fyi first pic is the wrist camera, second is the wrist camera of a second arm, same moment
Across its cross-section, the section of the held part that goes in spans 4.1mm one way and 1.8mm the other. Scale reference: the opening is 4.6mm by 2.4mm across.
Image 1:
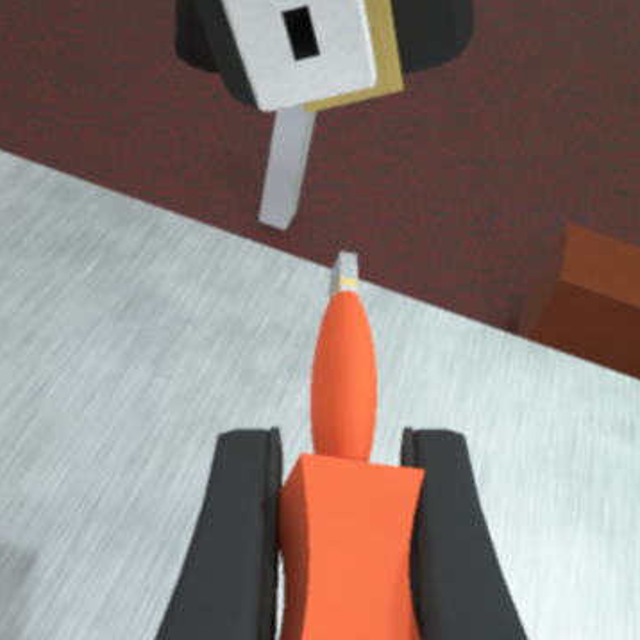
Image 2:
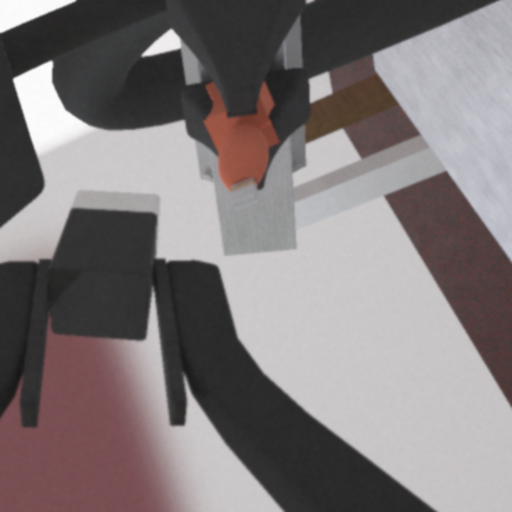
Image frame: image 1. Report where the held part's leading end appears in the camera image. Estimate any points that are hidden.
(342, 264)

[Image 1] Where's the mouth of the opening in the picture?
(301, 34)

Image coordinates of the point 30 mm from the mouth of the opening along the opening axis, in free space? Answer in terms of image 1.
(327, 298)

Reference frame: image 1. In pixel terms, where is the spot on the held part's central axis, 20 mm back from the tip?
(343, 427)

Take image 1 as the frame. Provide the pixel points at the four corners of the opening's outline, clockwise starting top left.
(280, 11), (308, 4), (320, 55), (294, 61)

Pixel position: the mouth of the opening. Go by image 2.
(118, 222)

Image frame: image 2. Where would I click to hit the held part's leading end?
(244, 202)

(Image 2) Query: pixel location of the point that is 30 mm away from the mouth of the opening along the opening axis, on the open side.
(135, 151)

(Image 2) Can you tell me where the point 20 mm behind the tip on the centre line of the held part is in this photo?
(242, 147)

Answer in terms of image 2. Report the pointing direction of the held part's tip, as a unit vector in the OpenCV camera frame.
[-0.13, 0.63, -0.76]

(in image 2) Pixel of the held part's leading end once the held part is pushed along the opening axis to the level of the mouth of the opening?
(246, 223)

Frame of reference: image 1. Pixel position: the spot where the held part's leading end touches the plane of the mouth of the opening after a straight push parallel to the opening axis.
(337, 214)

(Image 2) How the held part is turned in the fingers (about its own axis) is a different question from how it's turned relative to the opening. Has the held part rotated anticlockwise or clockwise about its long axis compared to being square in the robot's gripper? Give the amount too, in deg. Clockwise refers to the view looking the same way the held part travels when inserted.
17° clockwise

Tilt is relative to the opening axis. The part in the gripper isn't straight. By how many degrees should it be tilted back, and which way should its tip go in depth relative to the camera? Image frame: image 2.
5°, tip toward the camera

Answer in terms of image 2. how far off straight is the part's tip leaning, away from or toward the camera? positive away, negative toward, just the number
+5°

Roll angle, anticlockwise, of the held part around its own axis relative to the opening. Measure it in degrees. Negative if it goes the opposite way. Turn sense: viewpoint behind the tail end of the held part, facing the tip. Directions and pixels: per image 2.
-29

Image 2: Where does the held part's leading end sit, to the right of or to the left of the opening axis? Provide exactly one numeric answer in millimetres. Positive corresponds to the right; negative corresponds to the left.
21.0

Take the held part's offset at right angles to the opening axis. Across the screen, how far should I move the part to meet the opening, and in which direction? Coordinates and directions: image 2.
21.0 mm to the left

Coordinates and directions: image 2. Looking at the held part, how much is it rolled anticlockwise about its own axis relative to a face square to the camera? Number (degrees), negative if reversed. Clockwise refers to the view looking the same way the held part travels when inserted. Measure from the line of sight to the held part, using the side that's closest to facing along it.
-20

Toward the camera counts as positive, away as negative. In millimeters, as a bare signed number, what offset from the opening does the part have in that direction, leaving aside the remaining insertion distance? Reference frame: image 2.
1.5

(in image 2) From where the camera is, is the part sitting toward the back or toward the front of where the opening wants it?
front

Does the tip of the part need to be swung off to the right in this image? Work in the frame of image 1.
No.

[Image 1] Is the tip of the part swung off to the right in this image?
Yes.

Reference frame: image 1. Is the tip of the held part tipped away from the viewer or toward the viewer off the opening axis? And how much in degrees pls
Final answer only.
1° toward

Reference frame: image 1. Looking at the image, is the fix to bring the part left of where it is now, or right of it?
The fix is to bring it left.
